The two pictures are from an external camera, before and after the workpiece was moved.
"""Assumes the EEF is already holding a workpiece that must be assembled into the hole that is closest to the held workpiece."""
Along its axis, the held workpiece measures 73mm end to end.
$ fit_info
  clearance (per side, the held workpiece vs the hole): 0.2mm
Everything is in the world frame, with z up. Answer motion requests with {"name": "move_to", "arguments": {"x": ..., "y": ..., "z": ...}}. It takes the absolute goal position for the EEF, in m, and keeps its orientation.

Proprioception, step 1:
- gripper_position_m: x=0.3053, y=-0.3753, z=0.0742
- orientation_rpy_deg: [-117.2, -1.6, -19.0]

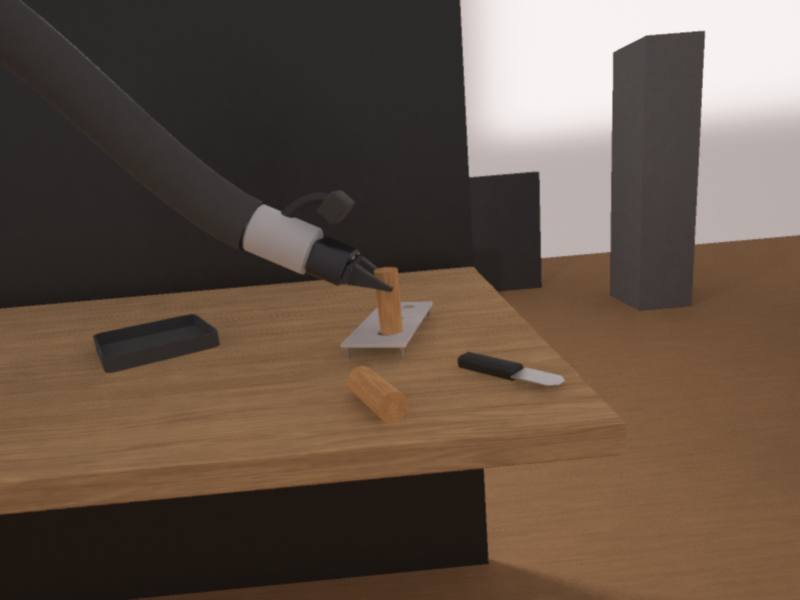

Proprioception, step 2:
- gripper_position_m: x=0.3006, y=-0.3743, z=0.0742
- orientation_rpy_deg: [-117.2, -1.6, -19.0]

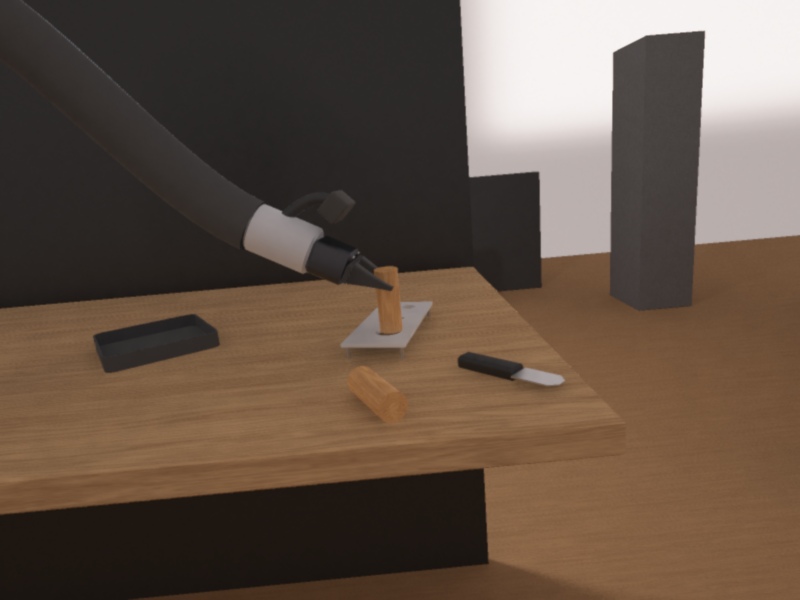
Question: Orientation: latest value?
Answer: [-117.2, -1.6, -19.0]
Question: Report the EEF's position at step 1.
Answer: x=0.3053, y=-0.3753, z=0.0742
